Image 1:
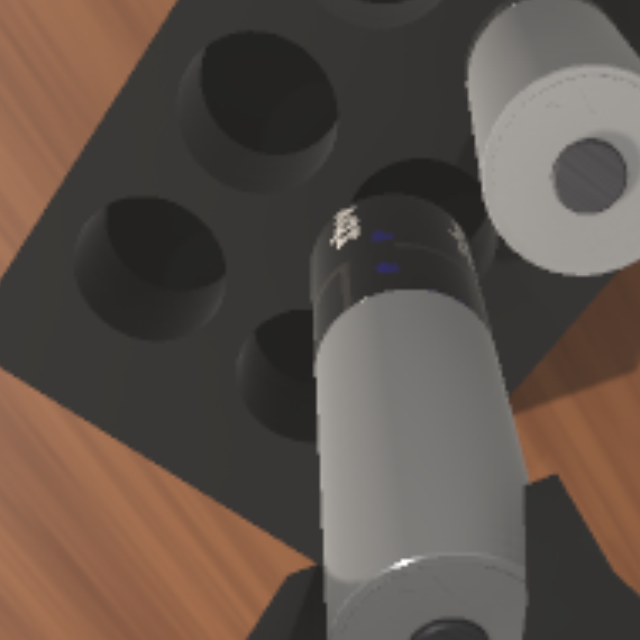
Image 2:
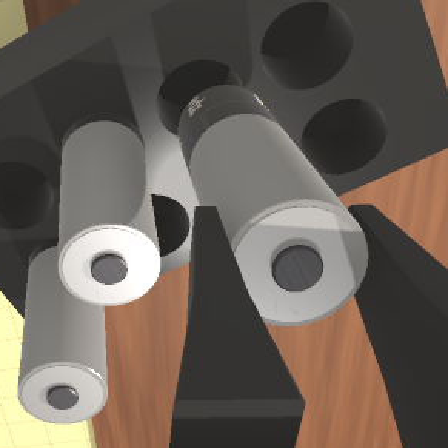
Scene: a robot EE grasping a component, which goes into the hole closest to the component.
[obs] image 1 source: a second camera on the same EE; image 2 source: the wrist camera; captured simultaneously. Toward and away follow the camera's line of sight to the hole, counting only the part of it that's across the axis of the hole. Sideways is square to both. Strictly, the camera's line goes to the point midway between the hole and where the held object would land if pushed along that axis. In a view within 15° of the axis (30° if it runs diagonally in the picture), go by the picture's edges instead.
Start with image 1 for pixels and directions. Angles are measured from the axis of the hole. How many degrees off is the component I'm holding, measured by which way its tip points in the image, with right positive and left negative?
-5.5°

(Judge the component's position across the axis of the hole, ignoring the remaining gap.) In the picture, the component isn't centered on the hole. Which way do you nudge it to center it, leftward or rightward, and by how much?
Rightward, 4 mm

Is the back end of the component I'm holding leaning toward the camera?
No.

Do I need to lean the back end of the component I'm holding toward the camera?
Yes.

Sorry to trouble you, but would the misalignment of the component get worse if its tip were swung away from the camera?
No
